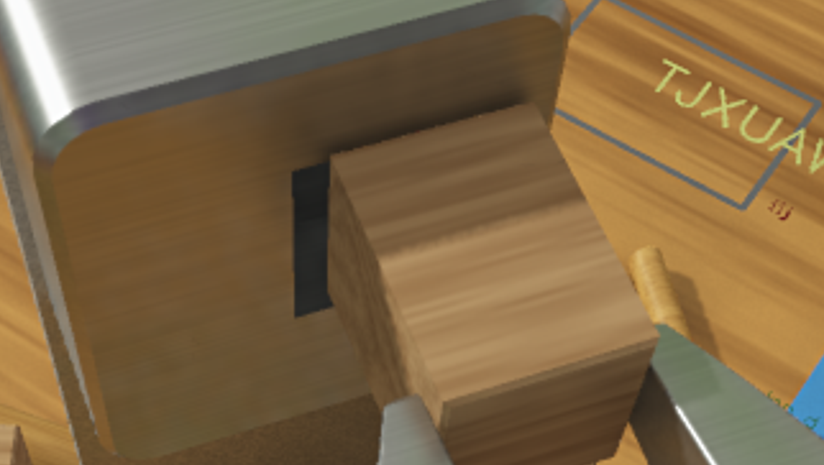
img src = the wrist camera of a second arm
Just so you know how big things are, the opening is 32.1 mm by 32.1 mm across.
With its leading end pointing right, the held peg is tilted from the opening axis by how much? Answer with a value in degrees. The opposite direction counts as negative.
0.1
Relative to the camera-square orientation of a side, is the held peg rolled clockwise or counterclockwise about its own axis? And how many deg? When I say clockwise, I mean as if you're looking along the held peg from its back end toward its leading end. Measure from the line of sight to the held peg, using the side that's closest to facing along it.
20.3 degrees clockwise
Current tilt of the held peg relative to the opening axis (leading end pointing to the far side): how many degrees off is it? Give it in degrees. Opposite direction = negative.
-0.3
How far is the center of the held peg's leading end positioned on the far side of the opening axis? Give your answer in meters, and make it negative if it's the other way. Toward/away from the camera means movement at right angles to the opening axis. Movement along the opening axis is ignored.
-0.0029
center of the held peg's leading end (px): (423, 196)
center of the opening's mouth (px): (402, 219)
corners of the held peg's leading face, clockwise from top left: (333, 154), (525, 102), (501, 232), (330, 281)
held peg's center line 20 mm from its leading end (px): (478, 310)
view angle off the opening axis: 55.1 degrees
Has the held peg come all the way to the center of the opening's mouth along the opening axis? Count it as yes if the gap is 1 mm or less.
yes
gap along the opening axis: 0.0002 m
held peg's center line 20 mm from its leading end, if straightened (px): (478, 309)
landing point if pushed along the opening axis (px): (422, 194)
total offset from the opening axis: 0.0049 m
